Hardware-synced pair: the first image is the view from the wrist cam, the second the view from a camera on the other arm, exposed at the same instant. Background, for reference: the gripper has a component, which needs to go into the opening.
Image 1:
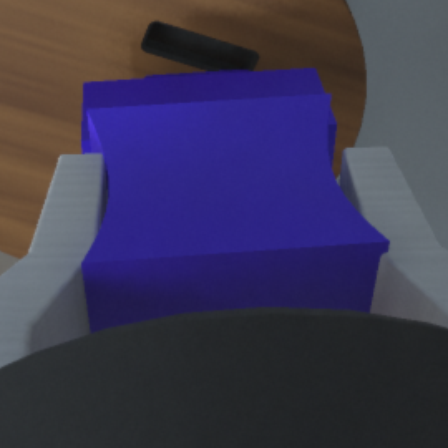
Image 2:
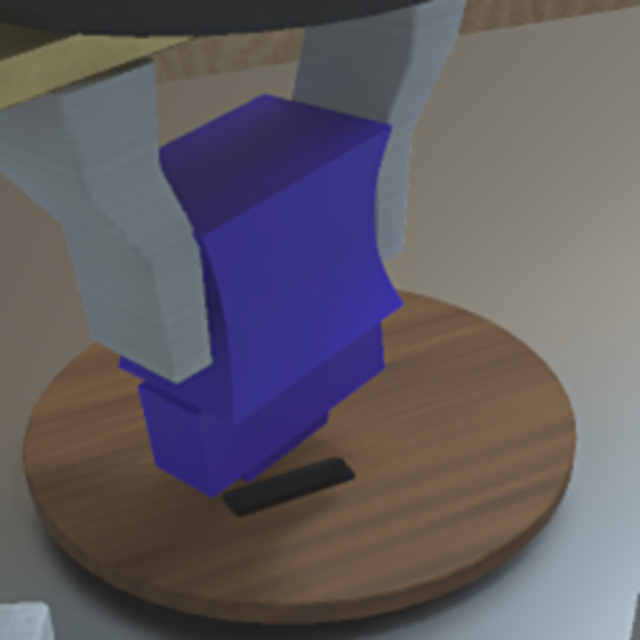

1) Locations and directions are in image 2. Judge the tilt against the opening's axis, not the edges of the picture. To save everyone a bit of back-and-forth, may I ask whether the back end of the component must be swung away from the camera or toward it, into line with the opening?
Away

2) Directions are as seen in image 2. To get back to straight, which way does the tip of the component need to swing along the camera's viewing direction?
Toward the camera

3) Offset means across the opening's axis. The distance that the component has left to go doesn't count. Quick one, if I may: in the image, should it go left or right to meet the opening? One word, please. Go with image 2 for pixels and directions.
right

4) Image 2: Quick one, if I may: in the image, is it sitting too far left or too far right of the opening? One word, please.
left

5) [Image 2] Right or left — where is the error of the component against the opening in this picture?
Left

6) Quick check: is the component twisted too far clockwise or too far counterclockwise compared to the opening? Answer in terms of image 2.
counterclockwise

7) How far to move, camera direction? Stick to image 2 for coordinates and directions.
2.9 mm toward the camera.

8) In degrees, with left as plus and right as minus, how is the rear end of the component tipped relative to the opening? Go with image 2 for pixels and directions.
+4°

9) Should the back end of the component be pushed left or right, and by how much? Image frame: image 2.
Right, 4°

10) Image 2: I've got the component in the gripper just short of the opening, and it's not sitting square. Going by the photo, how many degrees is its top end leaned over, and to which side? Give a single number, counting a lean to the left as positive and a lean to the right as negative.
4°
